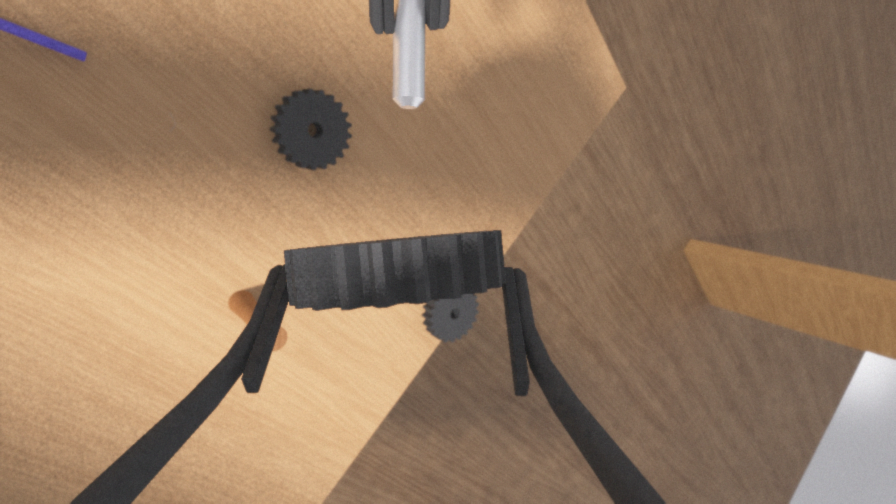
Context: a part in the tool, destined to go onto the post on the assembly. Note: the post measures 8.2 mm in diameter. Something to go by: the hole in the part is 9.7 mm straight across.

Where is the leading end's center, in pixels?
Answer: [394, 239]

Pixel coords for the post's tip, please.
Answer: [408, 107]

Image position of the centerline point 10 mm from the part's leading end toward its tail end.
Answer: [398, 282]

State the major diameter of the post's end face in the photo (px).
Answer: 17 px

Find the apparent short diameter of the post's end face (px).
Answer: 3 px

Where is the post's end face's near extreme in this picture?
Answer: [408, 105]

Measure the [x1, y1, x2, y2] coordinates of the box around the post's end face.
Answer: [400, 105, 417, 108]

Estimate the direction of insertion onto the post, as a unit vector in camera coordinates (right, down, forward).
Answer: [0.02, -1.00, -0.09]

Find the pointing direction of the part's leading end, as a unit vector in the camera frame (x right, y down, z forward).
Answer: [-0.09, -0.99, -0.05]

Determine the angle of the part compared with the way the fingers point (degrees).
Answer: 53°

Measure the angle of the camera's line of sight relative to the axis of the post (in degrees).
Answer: 79°

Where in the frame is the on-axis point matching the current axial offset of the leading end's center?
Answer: [407, 236]

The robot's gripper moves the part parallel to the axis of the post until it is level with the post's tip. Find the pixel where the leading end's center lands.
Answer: [395, 93]

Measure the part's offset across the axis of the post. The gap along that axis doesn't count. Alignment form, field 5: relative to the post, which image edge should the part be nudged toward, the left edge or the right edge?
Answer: Right edge

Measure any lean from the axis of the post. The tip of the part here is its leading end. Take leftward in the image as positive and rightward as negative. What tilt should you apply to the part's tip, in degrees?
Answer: -6°

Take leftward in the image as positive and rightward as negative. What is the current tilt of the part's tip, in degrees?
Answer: 6°

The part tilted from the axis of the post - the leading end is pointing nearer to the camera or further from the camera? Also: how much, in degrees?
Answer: Further, 3°

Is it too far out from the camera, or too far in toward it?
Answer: Too far in toward the camera, 15.2 mm.

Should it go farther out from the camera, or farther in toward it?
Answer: Farther out from the camera, 15.2 mm.
